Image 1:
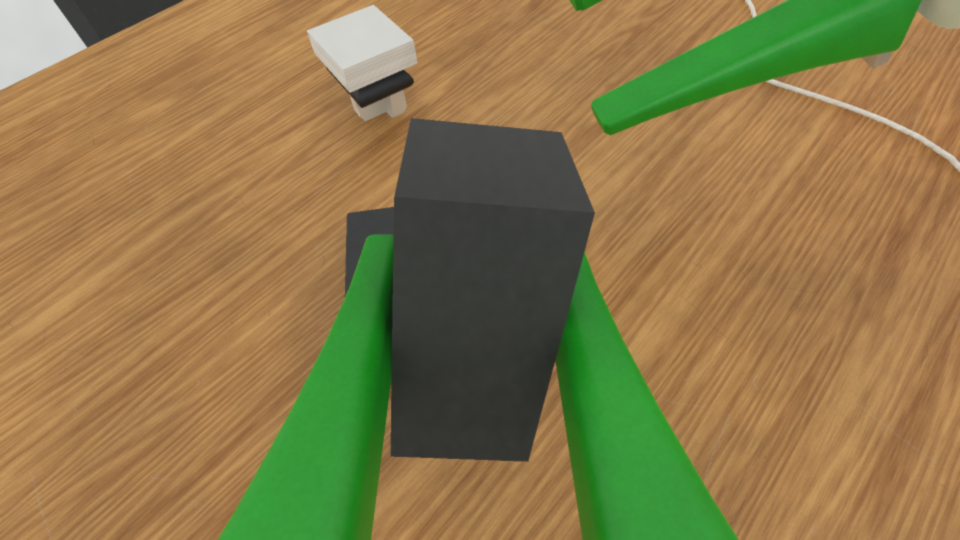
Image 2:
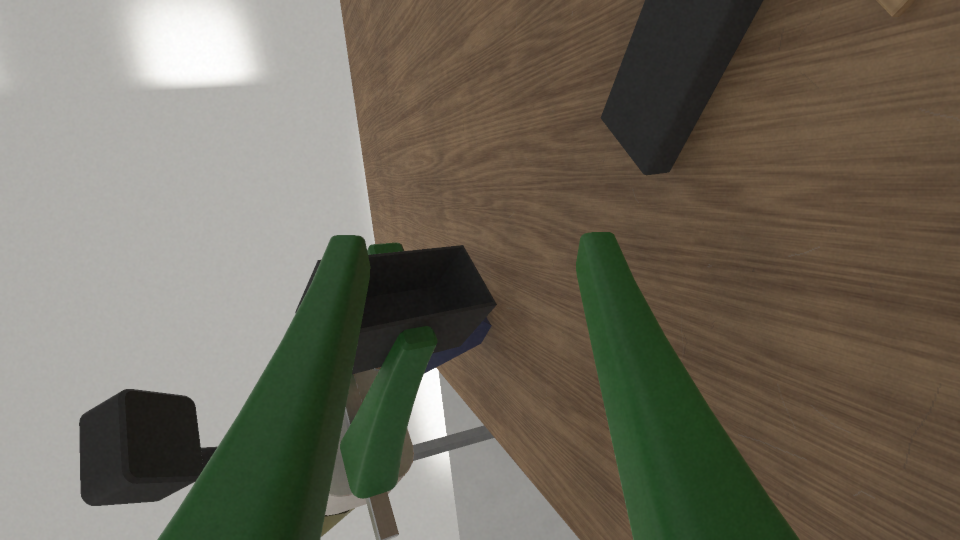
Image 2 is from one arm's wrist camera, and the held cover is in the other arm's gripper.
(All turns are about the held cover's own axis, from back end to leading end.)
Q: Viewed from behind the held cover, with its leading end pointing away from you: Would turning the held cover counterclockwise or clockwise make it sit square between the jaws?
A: Counterclockwise

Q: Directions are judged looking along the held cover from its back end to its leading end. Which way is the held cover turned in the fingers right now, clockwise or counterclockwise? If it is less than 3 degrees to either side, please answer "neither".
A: Clockwise

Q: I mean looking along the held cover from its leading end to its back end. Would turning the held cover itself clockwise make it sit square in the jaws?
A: Yes

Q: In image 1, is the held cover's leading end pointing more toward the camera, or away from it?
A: Away
